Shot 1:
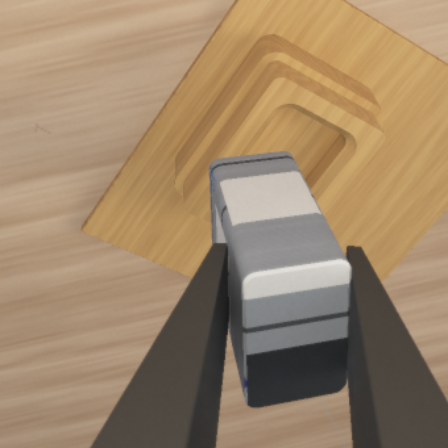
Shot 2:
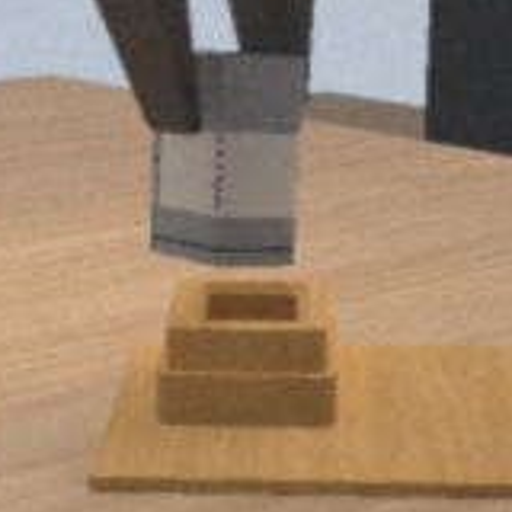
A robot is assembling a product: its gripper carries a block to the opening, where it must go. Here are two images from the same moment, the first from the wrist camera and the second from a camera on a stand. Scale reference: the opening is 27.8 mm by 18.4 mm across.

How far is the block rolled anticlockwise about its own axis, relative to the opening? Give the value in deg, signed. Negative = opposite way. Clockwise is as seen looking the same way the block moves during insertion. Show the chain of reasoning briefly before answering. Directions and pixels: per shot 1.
Across its leading end, its midline runs from [212, 215] to [290, 205]
Matched to the opening, that would run from [218, 195] to [284, 224]
So it's rolled about 34° anticlockwise
So: 34
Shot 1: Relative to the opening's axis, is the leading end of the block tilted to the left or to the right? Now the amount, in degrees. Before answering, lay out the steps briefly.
Leading end at [252, 210]
30 mm back along its center line: [286, 305]
If it were straight, that would be at [268, 319]
The difference has a component of 20.4 px to the right
At about 5.83 px/mm, that's 20.4 / 5.83 = 3.5 mm
Its tail end leans asin(3.5 / 30) = 7° that way, so its leading end points to the left
So: left, 7°
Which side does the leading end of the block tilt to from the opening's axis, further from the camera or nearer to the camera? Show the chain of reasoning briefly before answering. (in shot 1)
If it were straight, the block would be seen about 38° from end-on
It's seen about 34° from end-on
Its tail end leans 38 - 34 = 4° nearer to the camera, so its leading end points further from the camera
So: further
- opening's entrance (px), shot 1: [284, 172]
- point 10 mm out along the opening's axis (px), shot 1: [290, 199]
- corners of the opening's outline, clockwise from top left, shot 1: [285, 107], [352, 144], [282, 231], [216, 200]
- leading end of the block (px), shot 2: [220, 258]
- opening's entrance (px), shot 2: [250, 301]
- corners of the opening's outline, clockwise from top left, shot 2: [207, 283], [298, 284], [296, 321], [199, 319]
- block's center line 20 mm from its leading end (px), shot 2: [225, 150]
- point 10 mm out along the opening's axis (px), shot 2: [250, 250]
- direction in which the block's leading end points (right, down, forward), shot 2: [-0.05, 0.96, 0.27]
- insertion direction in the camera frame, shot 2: [-0.01, 0.92, 0.39]
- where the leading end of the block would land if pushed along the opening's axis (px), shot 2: [220, 309]
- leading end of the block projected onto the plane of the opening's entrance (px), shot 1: [248, 182]
